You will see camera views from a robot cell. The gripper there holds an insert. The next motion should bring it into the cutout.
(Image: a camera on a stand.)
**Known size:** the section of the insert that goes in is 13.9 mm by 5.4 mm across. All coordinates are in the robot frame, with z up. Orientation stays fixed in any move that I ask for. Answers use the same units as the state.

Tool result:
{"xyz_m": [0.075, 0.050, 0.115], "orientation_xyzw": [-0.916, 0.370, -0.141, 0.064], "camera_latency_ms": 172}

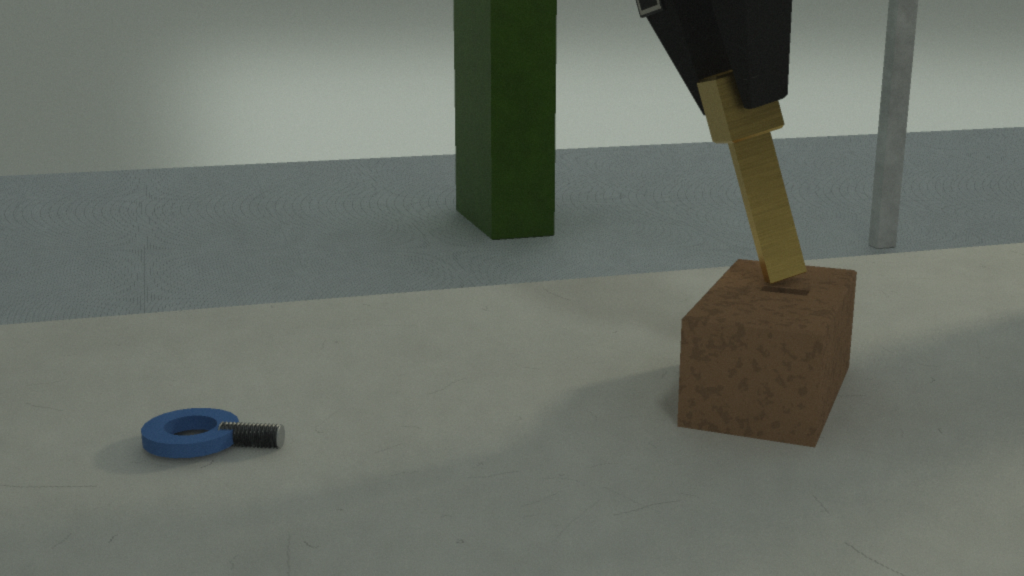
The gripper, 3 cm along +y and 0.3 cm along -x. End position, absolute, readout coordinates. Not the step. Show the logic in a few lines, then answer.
Now at [0.075, 0.050, 0.115]
Move by [-0.003, 0.030, 0.000]
x: 0.075 - 0.003 = 0.072
y: 0.050 + 0.030 = 0.080
z: 0.115 + 0.000 = 0.115
Answer: [0.072, 0.080, 0.115]
